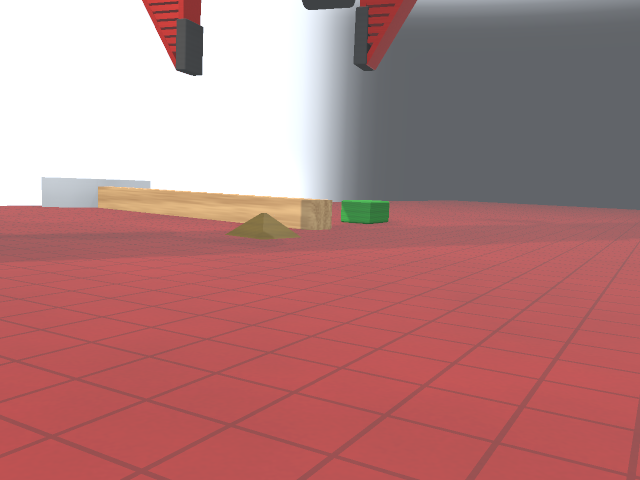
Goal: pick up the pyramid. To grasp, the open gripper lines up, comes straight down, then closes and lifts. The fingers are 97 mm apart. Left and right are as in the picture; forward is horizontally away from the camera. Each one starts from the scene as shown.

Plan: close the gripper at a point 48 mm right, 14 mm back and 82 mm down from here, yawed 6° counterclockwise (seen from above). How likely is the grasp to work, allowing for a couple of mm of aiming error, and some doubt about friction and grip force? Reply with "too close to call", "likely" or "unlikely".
unlikely

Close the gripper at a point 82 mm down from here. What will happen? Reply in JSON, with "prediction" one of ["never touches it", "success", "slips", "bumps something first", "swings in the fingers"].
{"prediction": "slips"}

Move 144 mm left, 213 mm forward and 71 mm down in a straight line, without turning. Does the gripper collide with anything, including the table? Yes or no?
Yes

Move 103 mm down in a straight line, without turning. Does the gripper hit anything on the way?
Yes

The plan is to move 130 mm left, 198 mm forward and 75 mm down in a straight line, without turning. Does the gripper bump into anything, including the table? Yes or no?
Yes
